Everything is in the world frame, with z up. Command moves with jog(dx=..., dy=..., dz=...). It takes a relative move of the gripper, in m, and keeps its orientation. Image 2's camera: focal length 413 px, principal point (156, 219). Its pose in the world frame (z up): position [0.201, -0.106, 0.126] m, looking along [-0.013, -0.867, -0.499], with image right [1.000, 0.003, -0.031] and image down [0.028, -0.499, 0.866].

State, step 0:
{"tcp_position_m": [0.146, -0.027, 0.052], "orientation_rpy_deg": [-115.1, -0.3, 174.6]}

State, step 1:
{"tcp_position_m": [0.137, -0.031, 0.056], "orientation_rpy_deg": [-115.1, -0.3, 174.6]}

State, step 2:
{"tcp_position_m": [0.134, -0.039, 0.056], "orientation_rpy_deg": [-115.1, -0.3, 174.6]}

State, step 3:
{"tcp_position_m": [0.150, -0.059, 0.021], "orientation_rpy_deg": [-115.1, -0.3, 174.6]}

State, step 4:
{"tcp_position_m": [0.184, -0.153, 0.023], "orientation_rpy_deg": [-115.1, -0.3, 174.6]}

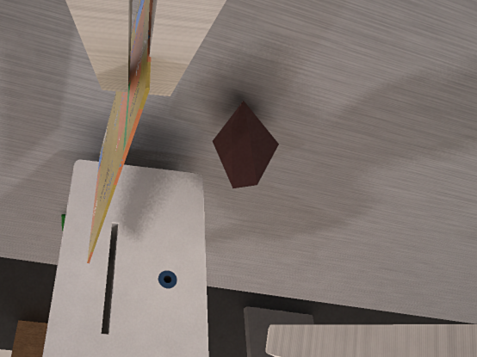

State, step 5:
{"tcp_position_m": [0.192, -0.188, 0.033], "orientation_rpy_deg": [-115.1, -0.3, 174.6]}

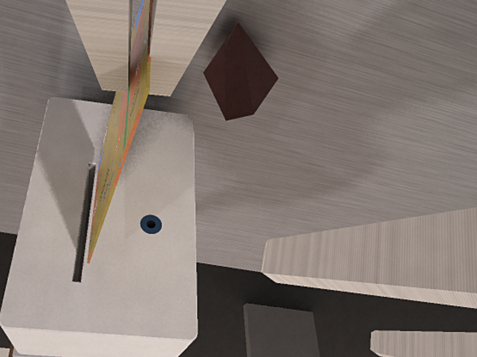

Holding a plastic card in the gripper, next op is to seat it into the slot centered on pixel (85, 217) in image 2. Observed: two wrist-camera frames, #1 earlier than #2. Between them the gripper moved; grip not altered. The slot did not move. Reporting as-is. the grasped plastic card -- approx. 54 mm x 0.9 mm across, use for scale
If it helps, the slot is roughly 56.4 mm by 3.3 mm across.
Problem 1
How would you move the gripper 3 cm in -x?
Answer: jog(dx=-0.030, dy=0.000, dz=0.000)

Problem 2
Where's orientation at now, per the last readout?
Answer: [-115.1, -0.3, 174.6]

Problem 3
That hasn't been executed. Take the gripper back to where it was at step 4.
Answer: jog(dx=-0.008, dy=0.035, dz=-0.010)
